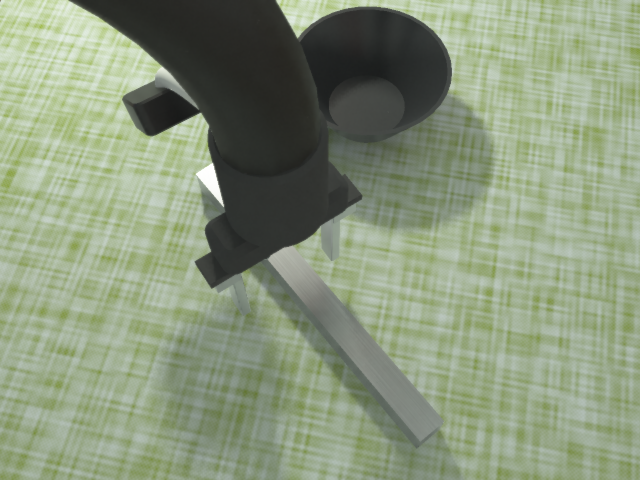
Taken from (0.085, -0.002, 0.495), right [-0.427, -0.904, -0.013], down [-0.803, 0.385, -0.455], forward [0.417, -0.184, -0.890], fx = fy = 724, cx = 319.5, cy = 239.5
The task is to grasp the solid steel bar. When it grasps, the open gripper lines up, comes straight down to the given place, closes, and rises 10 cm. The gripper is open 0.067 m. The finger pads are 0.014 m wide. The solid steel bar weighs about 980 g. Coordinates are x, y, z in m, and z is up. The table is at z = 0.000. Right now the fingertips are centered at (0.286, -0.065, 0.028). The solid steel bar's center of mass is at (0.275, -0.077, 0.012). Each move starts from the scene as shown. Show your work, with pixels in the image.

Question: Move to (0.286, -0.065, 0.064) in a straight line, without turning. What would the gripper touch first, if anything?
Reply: Path of the gripper's tip: (286, 278) to (284, 256)
Height above the table: 0.028 m to 0.064 m
Nothing is in the way.
Answer: Nothing

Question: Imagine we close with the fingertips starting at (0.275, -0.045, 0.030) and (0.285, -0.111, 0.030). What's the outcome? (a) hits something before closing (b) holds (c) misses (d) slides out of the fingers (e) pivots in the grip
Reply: Open fingertips: (267, 302) and (347, 253)
Their height above the table: 0.030 m
Way in: clear.
Between the pads: nothing. They close 0.006 m short of it.
Answer: c

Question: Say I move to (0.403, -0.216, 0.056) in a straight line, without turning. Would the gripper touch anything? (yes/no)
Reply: Path of the gripper's tip: (286, 278) to (401, 62)
Height above the table: 0.028 m to 0.056 m
After 0.090 m, a finger hits the bowl at (381, 133).
Answer: yes

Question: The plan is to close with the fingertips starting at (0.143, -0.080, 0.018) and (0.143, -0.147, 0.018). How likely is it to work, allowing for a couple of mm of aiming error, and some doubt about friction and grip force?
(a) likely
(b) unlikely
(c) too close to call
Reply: Open fingertips: (401, 459) and (491, 414)
Their height above the table: 0.018 m
Way in: clear.
The fingers overlap it by 0.005 m from their tips.
They only catch its edge, so the first finger pushes it aside.
Answer: b

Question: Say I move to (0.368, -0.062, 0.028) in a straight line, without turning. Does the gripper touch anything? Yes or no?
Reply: Path of the gripper's tip: (286, 278) to (239, 189)
Height above the table: 0.028 m to 0.028 m
Nothing is in the way.
Answer: No
